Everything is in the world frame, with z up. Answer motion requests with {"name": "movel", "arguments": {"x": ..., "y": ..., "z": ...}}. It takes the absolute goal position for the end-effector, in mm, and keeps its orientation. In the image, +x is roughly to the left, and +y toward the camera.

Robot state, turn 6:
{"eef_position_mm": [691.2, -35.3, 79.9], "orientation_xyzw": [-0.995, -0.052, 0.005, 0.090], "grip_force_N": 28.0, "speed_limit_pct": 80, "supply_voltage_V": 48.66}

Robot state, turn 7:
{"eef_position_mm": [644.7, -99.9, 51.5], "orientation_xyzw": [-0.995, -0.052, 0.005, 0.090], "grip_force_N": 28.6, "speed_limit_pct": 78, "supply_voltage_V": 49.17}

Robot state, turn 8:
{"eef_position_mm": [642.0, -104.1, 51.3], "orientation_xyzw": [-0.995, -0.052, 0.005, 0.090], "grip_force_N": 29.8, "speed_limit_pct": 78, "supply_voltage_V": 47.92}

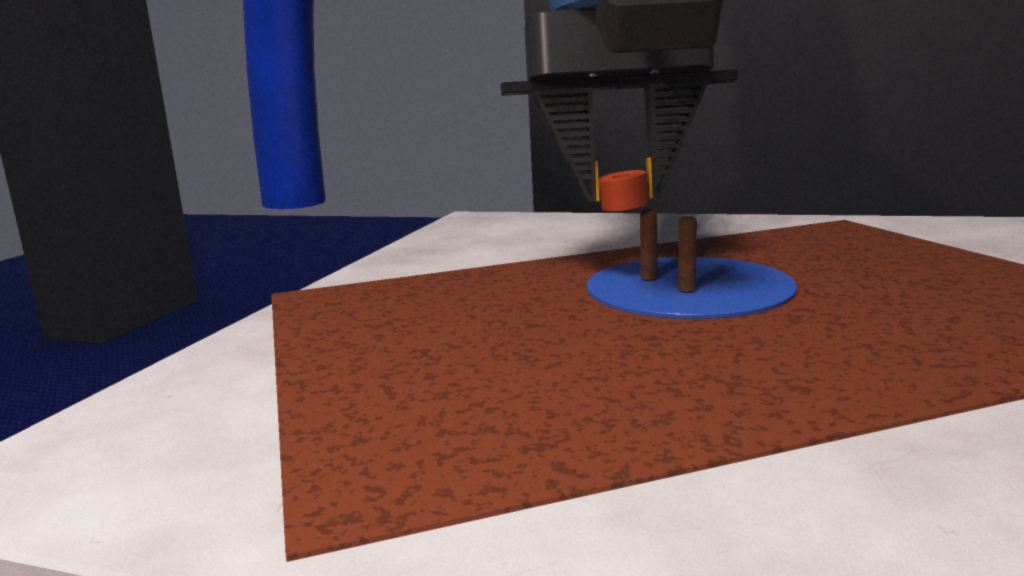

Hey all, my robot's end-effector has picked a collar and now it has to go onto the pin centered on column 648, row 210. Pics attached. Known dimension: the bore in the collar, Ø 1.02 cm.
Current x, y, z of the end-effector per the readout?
[642.0, -104.1, 51.3]
